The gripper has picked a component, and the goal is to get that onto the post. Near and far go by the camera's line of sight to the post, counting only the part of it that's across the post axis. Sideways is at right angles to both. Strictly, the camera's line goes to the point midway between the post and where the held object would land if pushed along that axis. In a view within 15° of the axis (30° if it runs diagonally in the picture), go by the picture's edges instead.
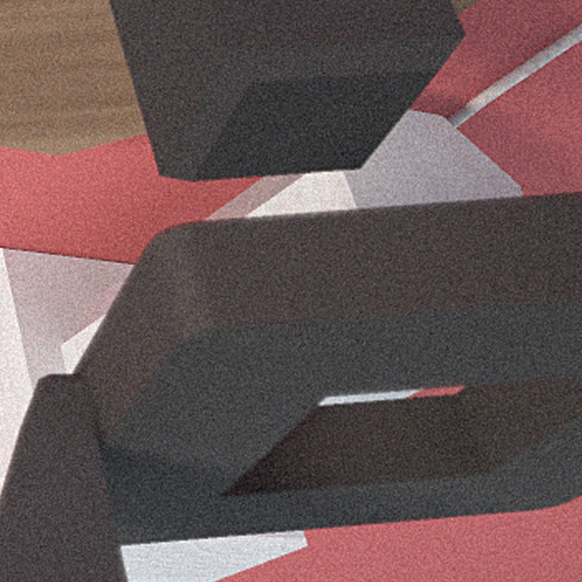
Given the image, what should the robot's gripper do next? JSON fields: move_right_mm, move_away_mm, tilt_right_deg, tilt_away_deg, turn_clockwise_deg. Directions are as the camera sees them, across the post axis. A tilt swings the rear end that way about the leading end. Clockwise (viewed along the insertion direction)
{"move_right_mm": 0.5, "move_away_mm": -1.2, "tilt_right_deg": 0, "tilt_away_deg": 0, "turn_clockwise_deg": 0}
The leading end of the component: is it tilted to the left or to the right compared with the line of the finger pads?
left
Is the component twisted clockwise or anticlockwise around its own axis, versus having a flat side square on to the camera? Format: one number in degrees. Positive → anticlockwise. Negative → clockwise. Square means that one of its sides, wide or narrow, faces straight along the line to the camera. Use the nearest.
-30
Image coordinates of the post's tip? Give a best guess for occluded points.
(308, 128)
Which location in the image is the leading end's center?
(383, 352)
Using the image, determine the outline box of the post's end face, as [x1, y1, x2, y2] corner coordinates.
[191, 69, 440, 181]
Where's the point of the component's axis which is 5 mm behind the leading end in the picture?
(404, 409)
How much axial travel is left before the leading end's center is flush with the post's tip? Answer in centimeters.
2.11 cm
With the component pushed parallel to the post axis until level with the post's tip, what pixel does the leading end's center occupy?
(304, 136)
